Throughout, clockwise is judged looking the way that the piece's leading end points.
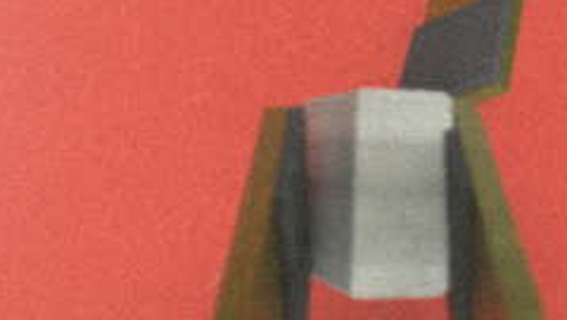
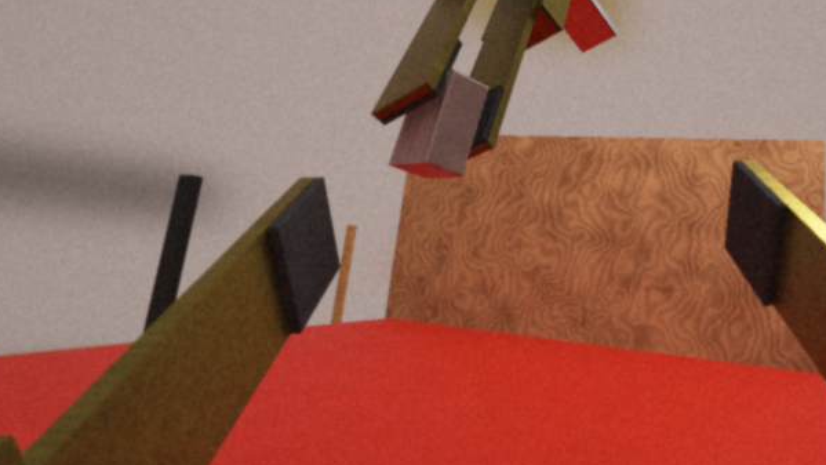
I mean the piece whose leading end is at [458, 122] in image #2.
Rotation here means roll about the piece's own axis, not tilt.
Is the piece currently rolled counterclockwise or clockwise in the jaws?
Clockwise
